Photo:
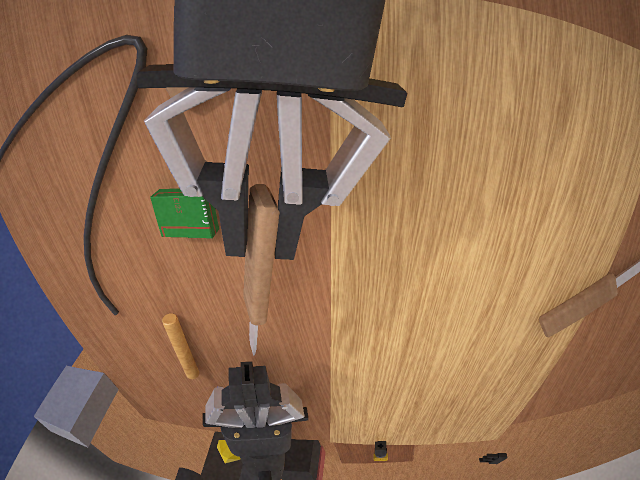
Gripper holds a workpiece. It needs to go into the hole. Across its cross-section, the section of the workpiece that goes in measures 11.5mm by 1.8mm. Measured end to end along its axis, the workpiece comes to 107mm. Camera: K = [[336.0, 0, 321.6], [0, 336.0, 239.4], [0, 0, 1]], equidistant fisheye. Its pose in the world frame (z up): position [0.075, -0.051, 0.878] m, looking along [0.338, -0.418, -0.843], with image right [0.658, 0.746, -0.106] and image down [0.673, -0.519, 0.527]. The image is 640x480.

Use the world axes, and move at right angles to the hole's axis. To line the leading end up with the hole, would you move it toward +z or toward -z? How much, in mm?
+z, 3.8 mm

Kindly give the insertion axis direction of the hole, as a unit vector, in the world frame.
[0.68, -0.73, -0.07]

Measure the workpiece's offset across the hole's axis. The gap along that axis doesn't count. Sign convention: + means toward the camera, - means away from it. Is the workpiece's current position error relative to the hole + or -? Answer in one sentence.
The error is -.

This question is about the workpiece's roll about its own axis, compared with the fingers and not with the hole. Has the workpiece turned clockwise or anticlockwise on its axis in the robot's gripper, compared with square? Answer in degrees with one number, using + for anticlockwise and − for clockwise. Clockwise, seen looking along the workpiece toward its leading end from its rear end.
16

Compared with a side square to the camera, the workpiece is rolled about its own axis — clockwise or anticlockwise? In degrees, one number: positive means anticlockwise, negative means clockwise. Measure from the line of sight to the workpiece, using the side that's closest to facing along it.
16

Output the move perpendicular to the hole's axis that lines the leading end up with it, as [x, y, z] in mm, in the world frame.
[-3.1, -3.2, 3.8]

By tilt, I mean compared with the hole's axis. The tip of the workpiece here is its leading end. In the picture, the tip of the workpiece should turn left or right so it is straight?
right

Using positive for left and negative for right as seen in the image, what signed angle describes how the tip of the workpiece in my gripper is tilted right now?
5°

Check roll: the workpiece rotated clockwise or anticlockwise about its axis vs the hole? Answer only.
Anticlockwise

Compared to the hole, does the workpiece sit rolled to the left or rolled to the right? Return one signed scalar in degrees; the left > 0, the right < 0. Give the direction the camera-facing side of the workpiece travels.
-10

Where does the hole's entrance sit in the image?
(246, 372)

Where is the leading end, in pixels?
(252, 349)

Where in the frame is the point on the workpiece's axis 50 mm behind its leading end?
(255, 293)

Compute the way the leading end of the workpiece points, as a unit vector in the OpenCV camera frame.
[-0.18, 0.80, 0.57]

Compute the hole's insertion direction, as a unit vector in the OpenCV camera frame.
[-0.09, 0.80, 0.59]

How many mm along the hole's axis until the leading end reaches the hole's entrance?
23.6 mm

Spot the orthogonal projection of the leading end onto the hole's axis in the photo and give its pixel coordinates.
(243, 353)

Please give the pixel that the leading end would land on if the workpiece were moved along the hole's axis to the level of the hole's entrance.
(254, 369)

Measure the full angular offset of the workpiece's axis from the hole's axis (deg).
5 degrees
